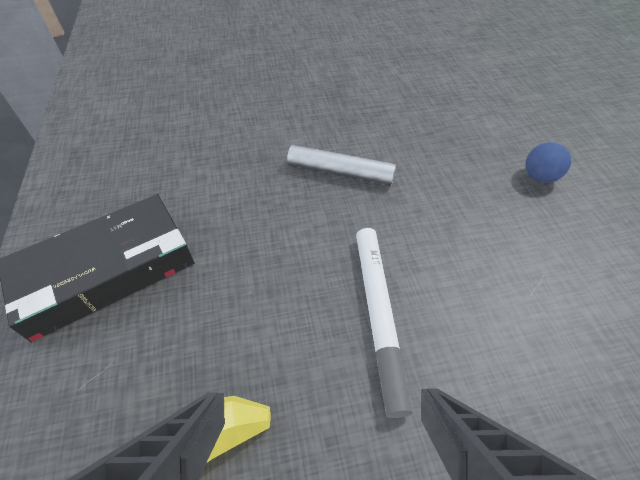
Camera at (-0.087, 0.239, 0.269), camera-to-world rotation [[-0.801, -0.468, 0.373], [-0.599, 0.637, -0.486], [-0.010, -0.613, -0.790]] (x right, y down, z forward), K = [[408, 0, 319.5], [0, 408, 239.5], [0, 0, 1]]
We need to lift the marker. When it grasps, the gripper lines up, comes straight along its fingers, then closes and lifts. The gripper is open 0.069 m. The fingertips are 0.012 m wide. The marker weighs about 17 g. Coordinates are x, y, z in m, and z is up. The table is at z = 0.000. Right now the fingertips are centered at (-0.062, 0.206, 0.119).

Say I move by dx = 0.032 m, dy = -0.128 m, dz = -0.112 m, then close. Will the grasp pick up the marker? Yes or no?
Yes
